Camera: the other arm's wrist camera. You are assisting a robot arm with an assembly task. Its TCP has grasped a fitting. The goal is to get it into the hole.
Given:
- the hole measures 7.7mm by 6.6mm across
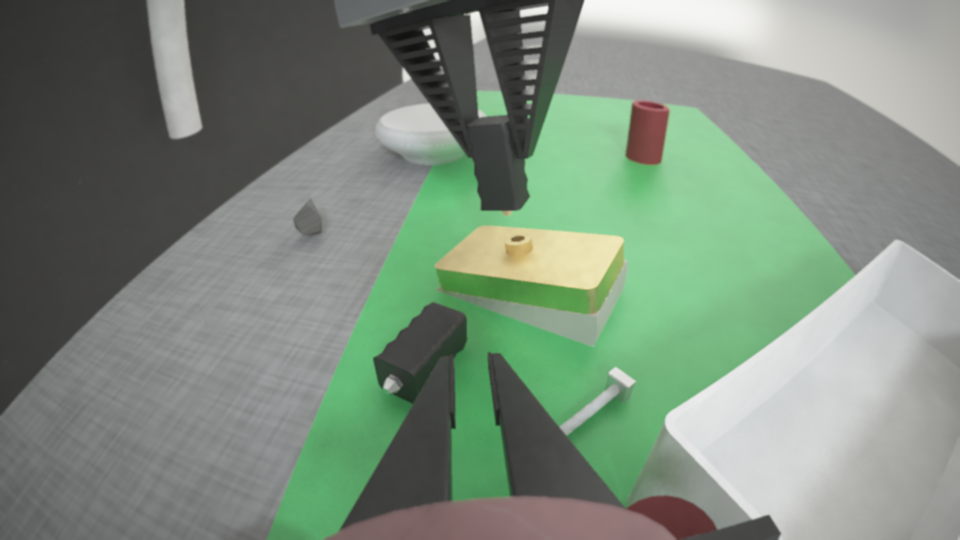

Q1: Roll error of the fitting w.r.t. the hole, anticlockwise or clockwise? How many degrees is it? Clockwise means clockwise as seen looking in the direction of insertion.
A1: Hard to tell from this view: somewhere between 9° clockwise and 21° anticlockwise. A closer look or another angle would help.
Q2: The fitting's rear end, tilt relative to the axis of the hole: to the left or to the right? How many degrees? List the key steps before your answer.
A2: Tip at [507, 214]
30 mm back along its center line: [497, 150]
If it were straight, that would be at [496, 150]
The difference has a component of 0.9 px to the right
At about 2.36 px/mm, that's 0.9 / 2.36 = 0.4 mm
Its rear end leans asin(0.4 / 30) = 1° that way, so its tip points to the left
Answer: 1° right
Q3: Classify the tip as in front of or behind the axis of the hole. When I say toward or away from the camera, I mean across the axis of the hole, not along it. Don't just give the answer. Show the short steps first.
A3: Tip at [507, 214], hole at [517, 238]
Gap along the axis ≈ 14.8 mm
Pushed straight in, it lands at [512, 243]
Its miss has a component of 4.0 px toward the viewer
Scale that way ≈ 0.93 px/mm
Offset = 4.0 / 0.93 = 4.3 mm
Answer: in front
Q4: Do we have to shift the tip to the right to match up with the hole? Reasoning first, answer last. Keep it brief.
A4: Tip at [507, 214], hole at [517, 238]
Gap along the axis ≈ 14.8 mm
Pushed straight in, it lands at [512, 243]
Its miss has a component of 6.1 px to the left
Scale that way ≈ 2.15 px/mm
Offset = 6.1 / 2.15 = 2.8 mm
Answer: yes
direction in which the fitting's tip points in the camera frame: [0.16, 0.86, 0.48]
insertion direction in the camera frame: [0.18, 0.86, 0.48]
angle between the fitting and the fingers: 1°
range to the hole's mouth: 22.1 cm
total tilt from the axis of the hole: 1°
